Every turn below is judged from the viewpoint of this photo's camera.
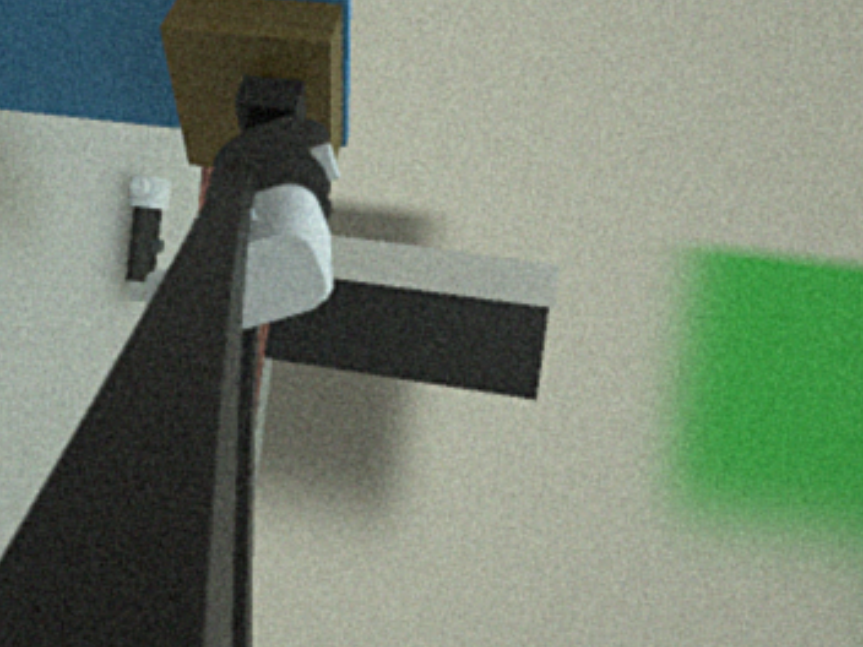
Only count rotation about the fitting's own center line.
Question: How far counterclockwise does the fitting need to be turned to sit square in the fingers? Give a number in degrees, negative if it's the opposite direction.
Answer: -19
